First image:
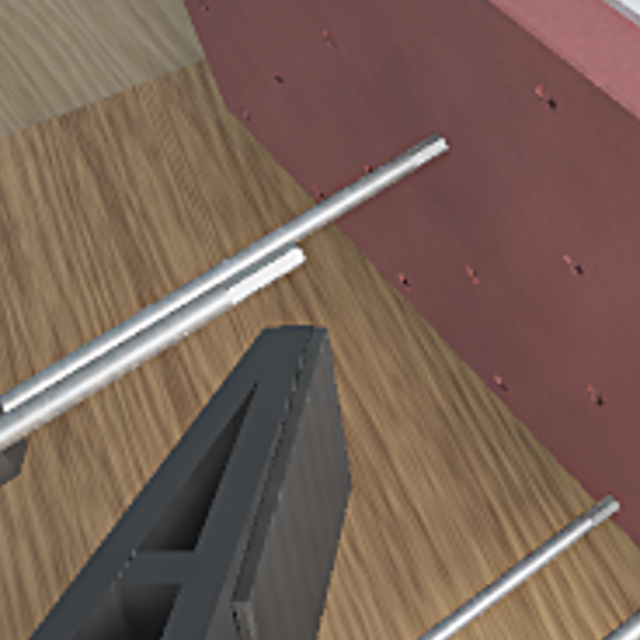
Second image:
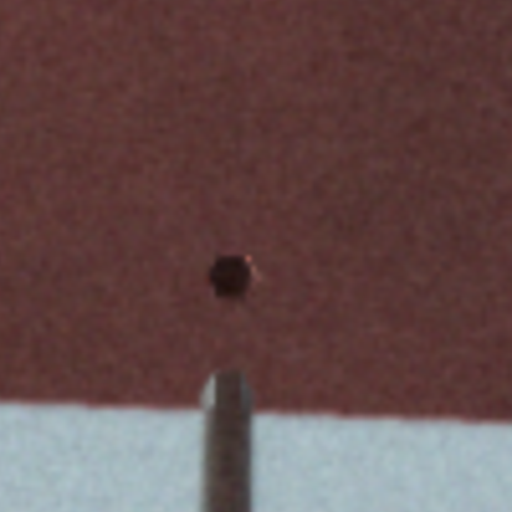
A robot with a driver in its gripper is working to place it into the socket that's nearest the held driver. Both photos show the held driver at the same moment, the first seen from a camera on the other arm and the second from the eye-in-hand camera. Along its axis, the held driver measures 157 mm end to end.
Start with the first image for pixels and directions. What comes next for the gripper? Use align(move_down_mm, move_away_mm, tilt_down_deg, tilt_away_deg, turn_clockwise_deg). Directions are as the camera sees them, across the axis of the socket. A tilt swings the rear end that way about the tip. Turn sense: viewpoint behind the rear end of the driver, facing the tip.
align(0.0, 0.0, 0, 0, 0)
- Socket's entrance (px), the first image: (546, 98)
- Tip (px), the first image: (298, 250)
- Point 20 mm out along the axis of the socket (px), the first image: (421, 174)
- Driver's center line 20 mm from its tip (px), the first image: (151, 340)
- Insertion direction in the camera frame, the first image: [0.78, -0.51, 0.37]
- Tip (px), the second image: (228, 391)
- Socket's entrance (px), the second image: (231, 277)
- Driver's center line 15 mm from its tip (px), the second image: (226, 445)
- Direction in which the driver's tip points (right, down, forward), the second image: [-0.07, -0.37, 0.93]
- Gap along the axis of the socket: 38.2 mm
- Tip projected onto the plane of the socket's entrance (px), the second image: (231, 277)
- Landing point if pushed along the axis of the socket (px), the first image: (546, 98)
